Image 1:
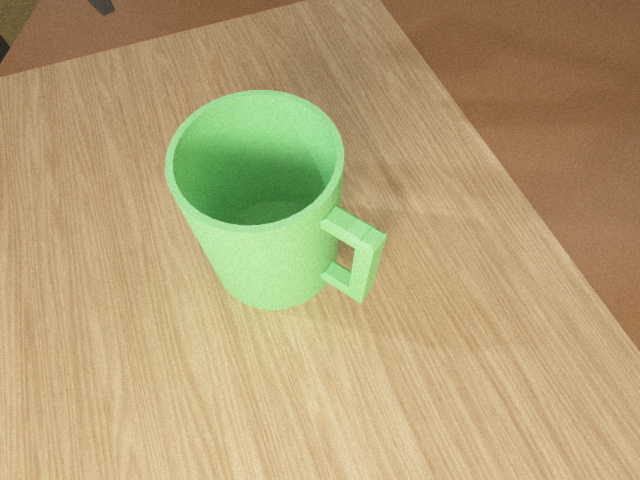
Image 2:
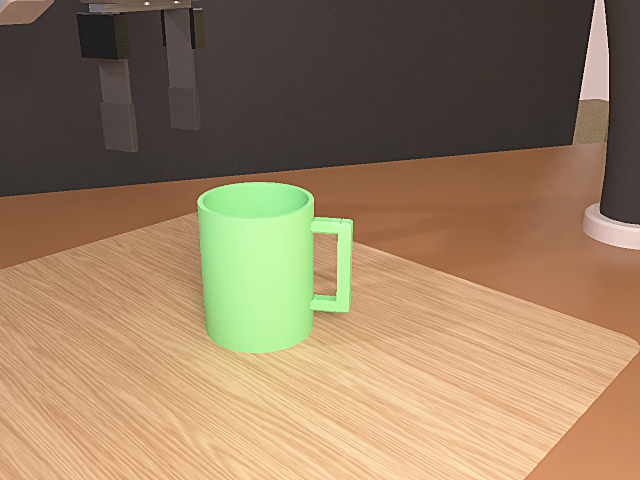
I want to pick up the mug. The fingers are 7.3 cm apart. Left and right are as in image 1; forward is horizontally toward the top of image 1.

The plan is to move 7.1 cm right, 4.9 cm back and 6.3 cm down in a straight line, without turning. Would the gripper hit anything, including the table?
Yes
